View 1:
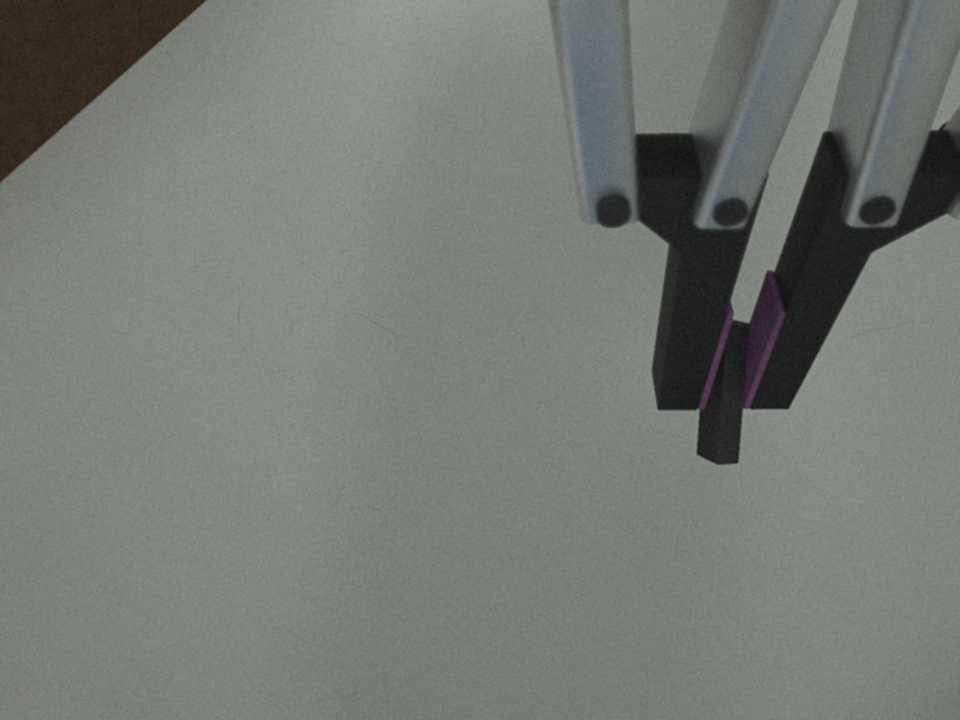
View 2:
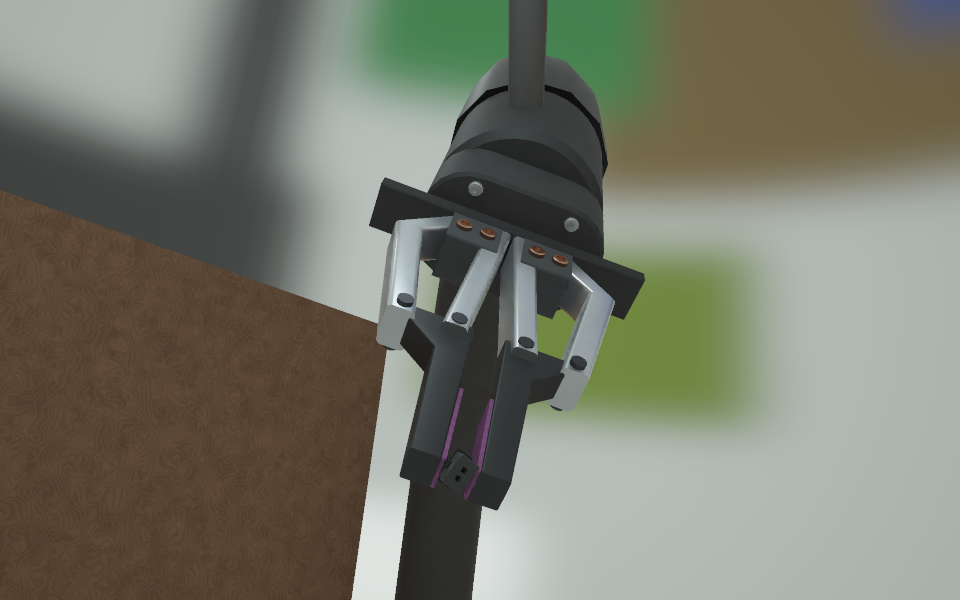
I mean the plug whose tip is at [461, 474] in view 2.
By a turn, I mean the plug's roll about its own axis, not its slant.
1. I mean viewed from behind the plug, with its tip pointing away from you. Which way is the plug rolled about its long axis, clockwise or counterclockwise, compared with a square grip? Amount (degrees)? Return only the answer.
Counterclockwise, 19 deg

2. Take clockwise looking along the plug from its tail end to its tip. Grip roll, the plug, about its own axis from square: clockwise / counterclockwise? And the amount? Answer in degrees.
Counterclockwise, 19 deg
